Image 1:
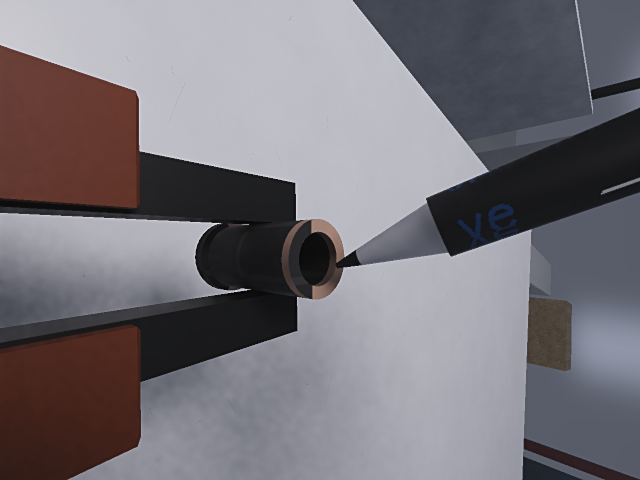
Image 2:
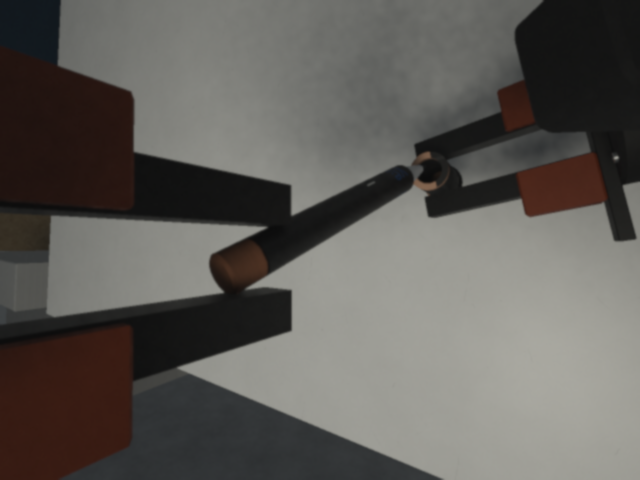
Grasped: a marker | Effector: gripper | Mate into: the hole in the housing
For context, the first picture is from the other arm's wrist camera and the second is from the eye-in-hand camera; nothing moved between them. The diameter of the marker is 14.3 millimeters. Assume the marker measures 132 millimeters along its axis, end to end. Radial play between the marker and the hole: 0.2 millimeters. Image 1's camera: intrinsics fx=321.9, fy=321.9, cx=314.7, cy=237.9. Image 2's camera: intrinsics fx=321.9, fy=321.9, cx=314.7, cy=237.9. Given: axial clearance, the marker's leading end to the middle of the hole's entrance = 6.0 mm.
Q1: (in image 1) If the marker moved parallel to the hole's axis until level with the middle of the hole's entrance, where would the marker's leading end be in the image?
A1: (319, 264)
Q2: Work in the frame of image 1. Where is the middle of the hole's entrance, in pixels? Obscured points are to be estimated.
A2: (318, 258)
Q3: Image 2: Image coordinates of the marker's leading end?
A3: (424, 166)
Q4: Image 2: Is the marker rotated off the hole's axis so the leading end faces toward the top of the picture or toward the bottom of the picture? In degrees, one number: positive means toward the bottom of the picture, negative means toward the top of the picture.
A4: -24
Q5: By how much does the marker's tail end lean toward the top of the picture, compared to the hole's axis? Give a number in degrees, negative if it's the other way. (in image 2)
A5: -24
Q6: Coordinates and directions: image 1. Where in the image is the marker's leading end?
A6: (336, 265)
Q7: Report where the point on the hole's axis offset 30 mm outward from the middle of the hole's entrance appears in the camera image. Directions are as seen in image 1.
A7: (425, 262)
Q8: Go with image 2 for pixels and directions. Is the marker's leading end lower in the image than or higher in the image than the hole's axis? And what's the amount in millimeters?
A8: 1.6 mm higher
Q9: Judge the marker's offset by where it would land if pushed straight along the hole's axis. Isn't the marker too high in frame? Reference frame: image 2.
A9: Yes
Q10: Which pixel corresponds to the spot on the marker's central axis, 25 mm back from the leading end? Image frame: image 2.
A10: (402, 178)
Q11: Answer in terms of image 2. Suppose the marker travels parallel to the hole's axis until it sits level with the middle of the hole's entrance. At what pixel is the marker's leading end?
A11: (427, 168)
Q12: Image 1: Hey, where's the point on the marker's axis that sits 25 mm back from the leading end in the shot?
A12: (433, 228)
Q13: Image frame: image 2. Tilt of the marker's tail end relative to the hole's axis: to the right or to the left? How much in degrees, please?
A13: 15 degrees left
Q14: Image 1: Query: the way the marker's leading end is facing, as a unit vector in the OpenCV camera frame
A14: [-0.85, 0.37, 0.38]
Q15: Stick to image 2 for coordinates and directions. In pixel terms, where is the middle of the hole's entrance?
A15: (428, 170)
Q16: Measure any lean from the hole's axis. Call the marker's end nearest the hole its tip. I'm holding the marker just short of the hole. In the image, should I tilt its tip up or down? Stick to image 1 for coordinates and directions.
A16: Up
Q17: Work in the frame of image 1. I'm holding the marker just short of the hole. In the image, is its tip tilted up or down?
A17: Down
